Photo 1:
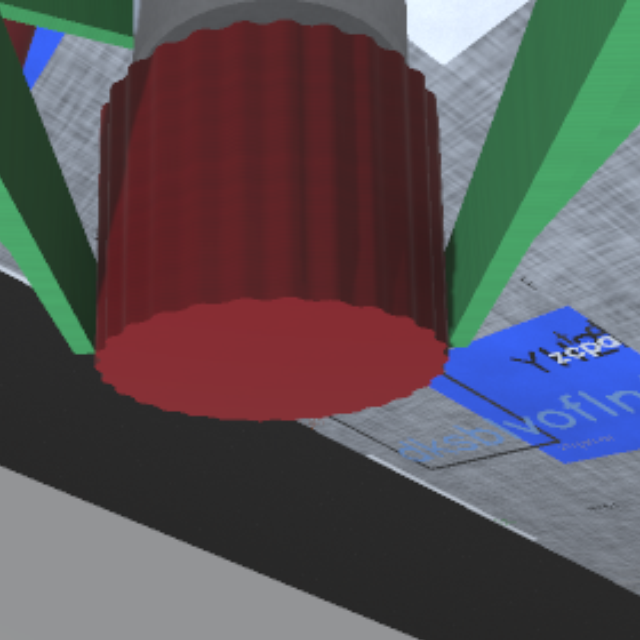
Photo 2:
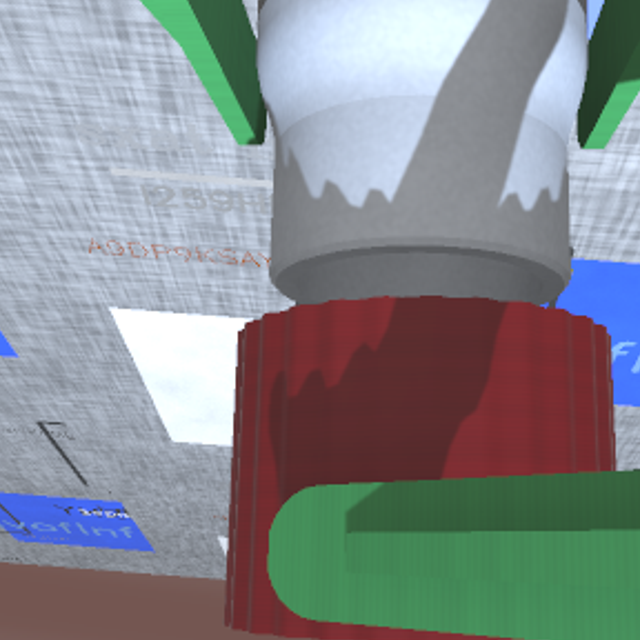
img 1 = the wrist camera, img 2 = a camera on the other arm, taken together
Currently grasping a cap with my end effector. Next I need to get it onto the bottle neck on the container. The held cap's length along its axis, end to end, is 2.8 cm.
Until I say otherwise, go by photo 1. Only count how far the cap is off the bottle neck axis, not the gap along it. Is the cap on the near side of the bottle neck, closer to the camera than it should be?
Yes
